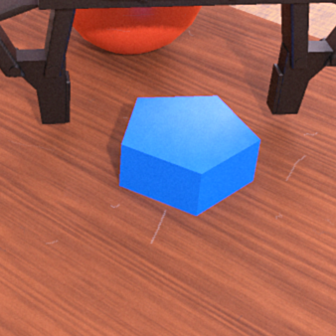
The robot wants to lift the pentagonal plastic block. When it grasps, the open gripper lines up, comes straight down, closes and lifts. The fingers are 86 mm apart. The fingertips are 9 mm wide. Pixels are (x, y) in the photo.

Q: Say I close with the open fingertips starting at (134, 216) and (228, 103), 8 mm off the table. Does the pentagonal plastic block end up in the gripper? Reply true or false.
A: true
